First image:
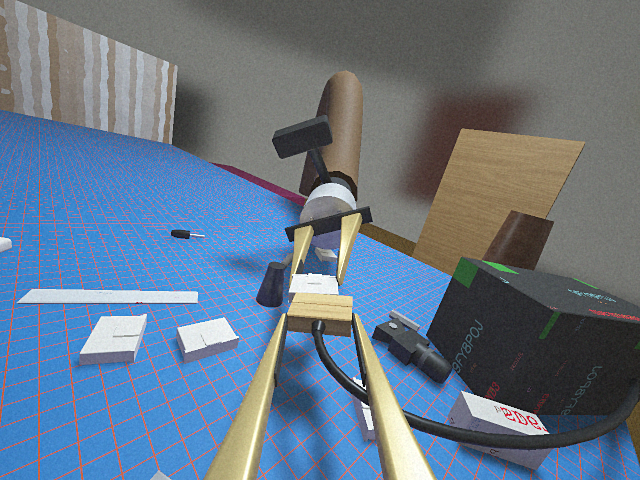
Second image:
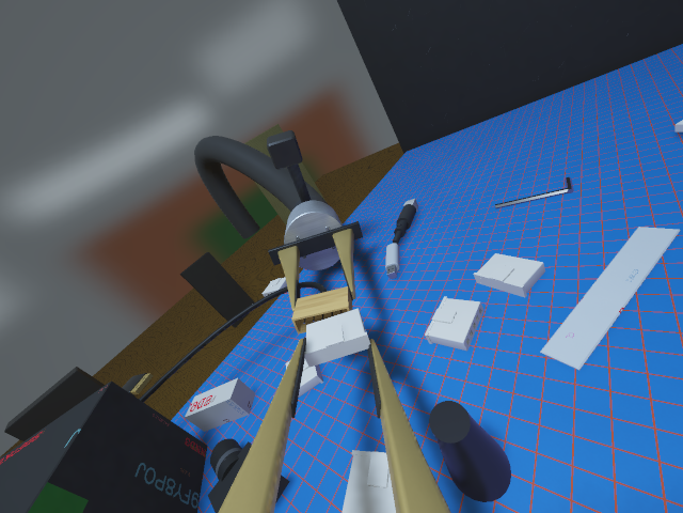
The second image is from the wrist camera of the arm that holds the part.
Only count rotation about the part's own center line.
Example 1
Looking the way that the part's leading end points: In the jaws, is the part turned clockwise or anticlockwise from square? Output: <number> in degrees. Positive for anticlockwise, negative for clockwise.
+19
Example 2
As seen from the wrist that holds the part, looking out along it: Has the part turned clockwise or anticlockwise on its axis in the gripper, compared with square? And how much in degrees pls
19° anticlockwise
